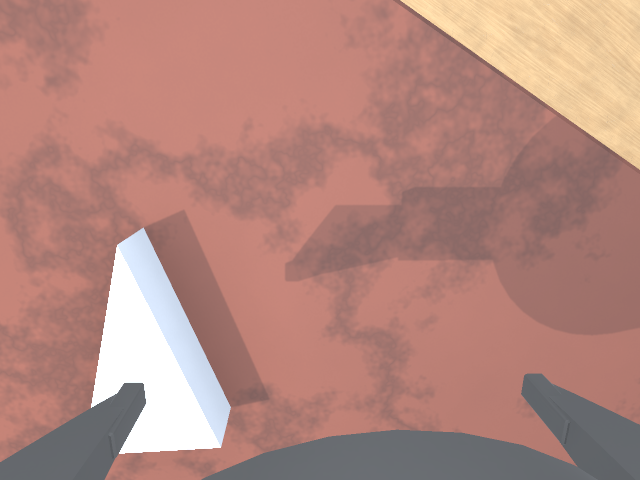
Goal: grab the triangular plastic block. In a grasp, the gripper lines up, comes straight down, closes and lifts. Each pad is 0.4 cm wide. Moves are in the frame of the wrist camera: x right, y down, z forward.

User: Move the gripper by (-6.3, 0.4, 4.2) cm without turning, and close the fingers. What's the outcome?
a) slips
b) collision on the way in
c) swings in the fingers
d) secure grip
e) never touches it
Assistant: d

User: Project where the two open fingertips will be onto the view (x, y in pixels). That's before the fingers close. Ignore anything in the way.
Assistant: (28, 361) and (309, 356)

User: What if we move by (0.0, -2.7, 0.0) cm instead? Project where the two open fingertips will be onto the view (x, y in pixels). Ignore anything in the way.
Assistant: (145, 296) and (521, 291)

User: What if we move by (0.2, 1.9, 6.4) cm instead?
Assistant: (213, 382) and (456, 376)

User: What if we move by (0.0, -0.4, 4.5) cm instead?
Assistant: (194, 338) and (466, 333)
